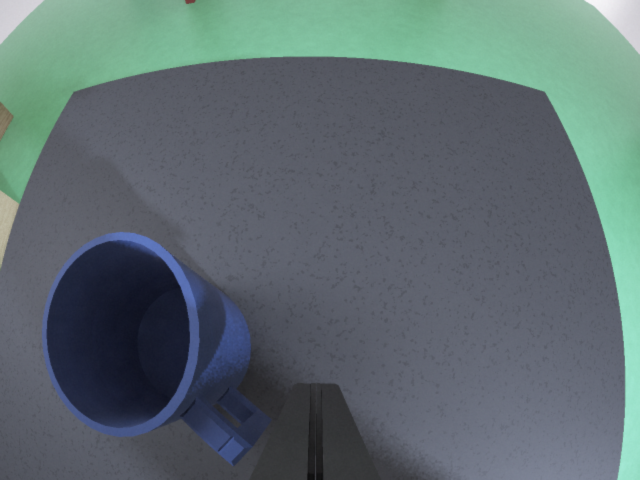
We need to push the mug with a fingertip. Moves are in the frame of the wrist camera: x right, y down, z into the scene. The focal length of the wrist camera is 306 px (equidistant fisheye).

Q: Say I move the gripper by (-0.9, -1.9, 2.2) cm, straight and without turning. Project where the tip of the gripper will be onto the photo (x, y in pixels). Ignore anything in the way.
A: (295, 321)

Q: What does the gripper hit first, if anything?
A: Nothing

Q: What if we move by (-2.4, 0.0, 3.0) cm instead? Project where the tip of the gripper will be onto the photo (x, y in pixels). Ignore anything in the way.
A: (263, 355)

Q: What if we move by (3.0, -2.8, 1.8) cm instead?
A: (391, 301)

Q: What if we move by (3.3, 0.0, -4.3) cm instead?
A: (449, 453)

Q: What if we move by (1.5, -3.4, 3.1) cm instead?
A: (352, 281)

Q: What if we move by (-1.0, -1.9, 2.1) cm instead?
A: (291, 322)

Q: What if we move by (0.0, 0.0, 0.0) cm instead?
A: (316, 387)
